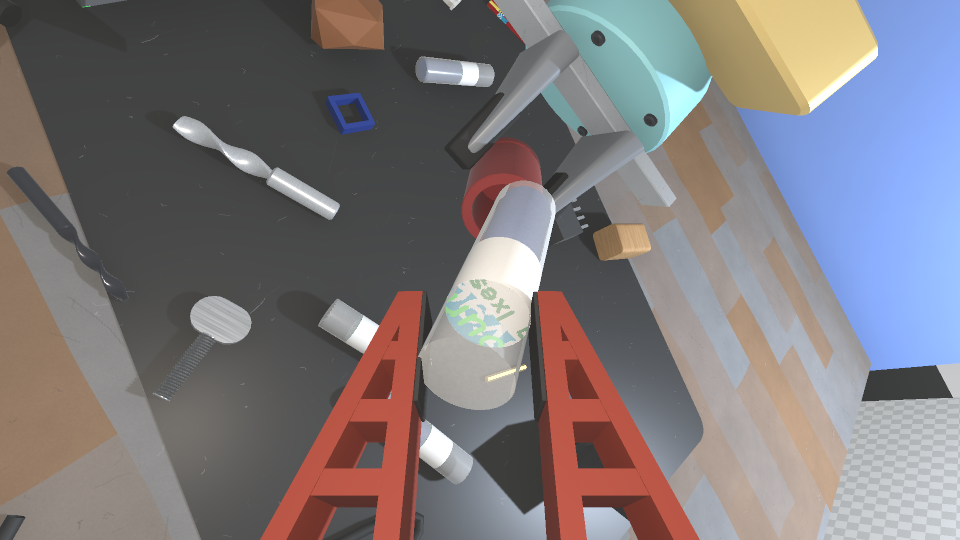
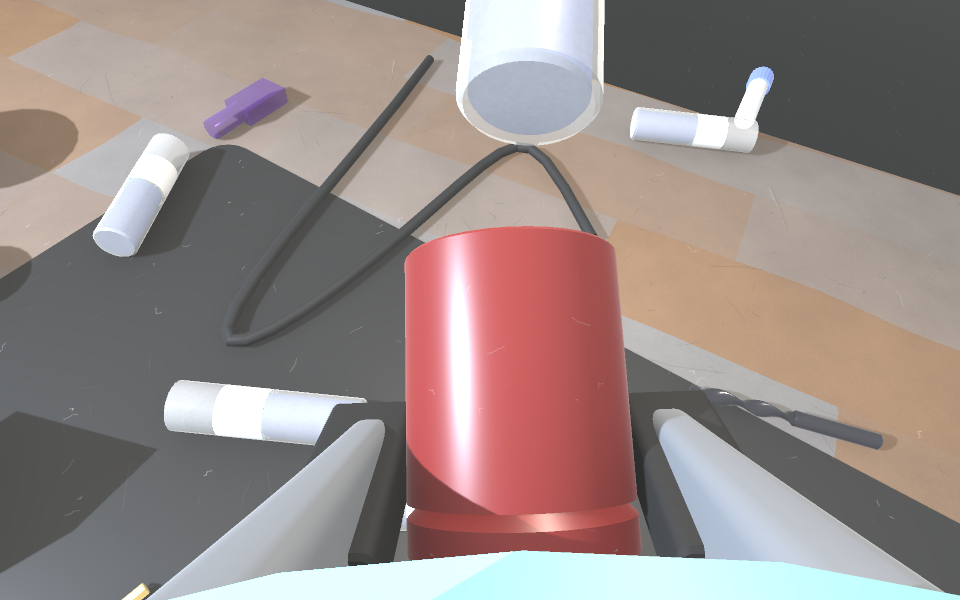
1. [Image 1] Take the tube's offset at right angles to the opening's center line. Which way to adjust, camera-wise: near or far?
Far.

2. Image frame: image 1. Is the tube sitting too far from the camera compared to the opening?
No

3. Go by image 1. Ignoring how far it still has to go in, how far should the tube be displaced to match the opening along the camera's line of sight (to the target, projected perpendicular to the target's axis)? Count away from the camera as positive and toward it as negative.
+9.8 mm

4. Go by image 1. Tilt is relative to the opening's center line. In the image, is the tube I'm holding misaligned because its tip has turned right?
Yes

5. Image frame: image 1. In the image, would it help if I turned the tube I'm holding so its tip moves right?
No

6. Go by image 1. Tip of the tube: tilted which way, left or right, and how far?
10° to the right

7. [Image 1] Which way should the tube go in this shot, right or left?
It should go left.

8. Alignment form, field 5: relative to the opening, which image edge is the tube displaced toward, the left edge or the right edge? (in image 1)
Right edge

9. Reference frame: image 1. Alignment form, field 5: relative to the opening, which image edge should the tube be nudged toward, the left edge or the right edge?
Left edge
